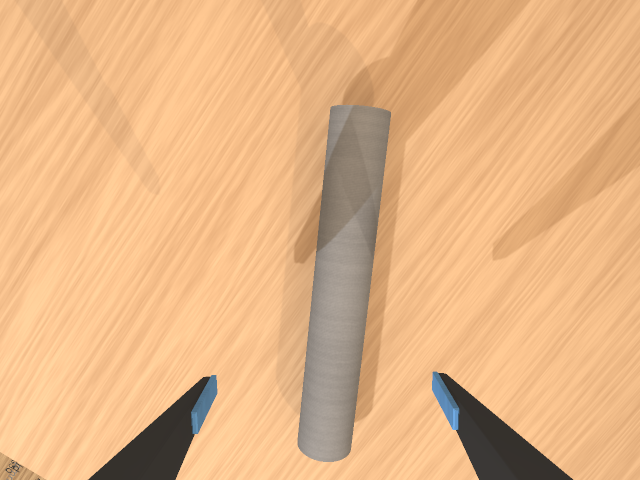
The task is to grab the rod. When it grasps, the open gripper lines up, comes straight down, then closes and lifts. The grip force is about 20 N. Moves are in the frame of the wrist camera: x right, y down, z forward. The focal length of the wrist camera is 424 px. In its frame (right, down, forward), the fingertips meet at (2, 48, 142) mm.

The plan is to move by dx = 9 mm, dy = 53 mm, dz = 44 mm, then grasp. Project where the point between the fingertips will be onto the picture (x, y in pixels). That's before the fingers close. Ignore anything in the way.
(344, 468)

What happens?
The fingers miss it, and close on air.

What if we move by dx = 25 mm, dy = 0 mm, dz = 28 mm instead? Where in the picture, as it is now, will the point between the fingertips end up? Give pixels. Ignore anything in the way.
(386, 359)

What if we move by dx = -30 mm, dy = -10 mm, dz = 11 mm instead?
(240, 345)

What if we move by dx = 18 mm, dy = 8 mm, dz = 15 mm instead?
(371, 390)

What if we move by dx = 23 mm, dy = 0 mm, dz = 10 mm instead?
(387, 372)

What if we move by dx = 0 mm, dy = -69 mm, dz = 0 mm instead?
(324, 175)

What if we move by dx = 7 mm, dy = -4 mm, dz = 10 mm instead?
(344, 363)

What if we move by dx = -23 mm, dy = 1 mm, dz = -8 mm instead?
(252, 392)
